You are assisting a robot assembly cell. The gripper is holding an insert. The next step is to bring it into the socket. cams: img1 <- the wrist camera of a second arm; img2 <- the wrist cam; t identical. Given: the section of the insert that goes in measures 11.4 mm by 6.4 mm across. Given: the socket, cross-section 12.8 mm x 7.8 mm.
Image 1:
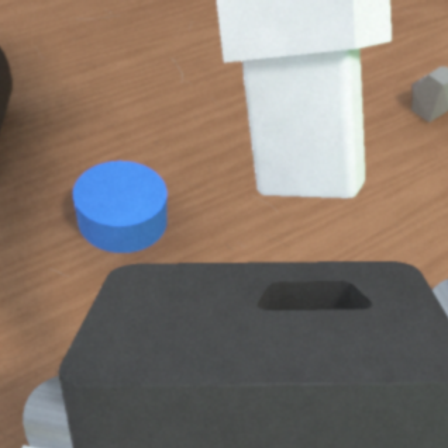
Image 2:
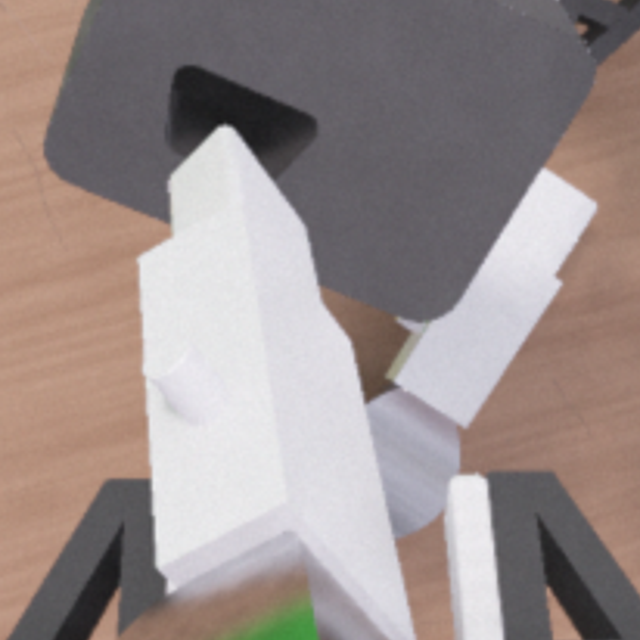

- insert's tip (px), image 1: (317, 188)
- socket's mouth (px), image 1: (312, 294)
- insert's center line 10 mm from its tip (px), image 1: (309, 86)
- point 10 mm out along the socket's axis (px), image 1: (316, 209)
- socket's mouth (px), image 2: (233, 130)
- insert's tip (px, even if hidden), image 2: (232, 197)
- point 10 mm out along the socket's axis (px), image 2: (232, 184)
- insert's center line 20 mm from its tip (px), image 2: (256, 365)
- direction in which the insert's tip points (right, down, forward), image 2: [-0.09, -0.54, 0.84]
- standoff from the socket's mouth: 12.3 mm
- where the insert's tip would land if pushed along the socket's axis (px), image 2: (233, 129)
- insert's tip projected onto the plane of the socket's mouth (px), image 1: (313, 295)
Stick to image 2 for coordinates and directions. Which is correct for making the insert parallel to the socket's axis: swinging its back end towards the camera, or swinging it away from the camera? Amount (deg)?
5° towards
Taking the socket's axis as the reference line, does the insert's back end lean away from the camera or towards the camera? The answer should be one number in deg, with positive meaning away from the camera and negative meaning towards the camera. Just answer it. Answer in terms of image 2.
5
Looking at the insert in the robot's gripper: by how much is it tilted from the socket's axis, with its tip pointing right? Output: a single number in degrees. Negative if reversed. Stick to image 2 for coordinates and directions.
-5
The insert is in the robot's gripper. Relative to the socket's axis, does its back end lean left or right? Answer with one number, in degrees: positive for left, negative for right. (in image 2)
-5
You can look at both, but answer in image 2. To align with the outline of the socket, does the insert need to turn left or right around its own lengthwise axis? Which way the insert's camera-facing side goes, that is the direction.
left
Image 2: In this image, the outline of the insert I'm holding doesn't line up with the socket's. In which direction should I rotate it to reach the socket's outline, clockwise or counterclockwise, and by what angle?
Counterclockwise, 33°.
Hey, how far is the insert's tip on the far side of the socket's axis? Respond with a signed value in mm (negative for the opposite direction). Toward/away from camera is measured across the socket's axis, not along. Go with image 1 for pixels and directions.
0.0
